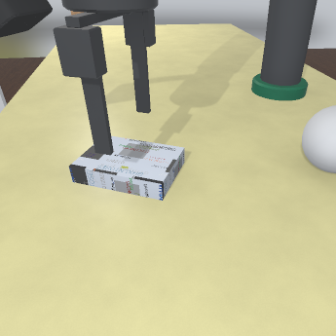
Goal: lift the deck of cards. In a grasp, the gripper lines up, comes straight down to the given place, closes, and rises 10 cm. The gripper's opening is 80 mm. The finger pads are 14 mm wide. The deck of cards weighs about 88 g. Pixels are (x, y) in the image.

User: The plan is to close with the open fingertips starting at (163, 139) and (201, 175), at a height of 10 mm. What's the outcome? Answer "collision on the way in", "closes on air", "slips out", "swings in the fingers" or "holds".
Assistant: slips out
